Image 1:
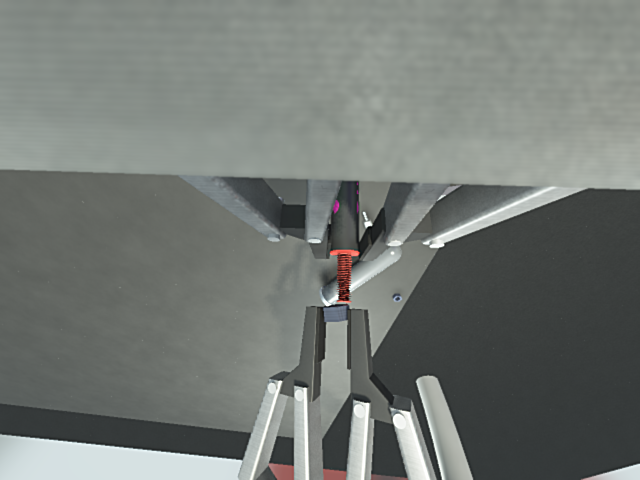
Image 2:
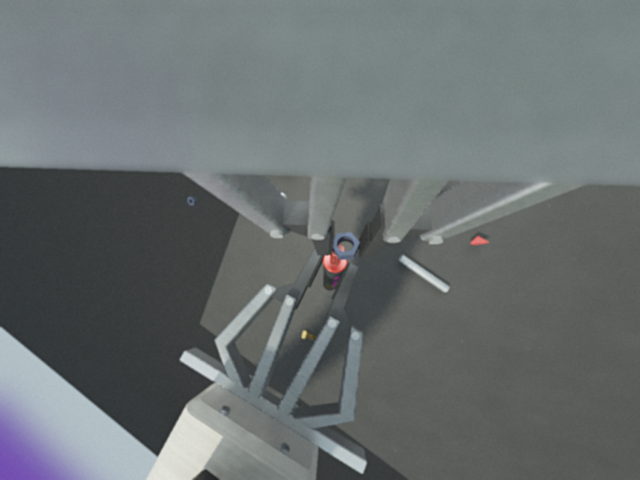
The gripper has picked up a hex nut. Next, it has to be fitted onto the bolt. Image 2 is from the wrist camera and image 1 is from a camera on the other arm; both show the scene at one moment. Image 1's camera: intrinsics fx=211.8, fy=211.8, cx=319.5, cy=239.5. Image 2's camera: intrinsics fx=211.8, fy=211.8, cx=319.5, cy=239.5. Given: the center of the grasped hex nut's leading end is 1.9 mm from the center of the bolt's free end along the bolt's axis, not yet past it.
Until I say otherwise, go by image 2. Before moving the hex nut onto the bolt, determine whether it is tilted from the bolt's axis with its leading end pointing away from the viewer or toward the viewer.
Toward
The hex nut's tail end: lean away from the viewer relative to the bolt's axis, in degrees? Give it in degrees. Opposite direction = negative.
4
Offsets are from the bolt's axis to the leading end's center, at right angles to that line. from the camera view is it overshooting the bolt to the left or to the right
to the right
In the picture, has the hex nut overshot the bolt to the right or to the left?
It has overshot to the right.
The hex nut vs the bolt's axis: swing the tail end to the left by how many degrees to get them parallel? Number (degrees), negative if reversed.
-7
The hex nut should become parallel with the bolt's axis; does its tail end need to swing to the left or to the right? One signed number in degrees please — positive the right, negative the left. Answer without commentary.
7
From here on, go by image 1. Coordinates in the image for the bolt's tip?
[343, 302]
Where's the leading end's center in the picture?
[335, 305]
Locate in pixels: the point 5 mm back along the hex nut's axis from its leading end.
[336, 315]
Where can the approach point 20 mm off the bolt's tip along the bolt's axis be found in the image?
[343, 345]
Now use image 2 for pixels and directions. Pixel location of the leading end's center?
[345, 248]
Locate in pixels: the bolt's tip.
[337, 249]
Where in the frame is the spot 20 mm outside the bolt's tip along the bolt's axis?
[340, 237]
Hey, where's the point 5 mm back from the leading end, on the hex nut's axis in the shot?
[345, 245]
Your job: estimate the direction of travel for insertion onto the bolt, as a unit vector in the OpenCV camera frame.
[0.01, 0.34, 0.94]
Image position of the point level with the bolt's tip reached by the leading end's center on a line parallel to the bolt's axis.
[345, 249]
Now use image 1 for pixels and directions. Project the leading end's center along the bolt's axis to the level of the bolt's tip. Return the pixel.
[335, 301]
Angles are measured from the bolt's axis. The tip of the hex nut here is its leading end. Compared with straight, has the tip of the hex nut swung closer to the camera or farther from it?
closer
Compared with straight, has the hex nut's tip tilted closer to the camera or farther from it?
Closer to the camera.
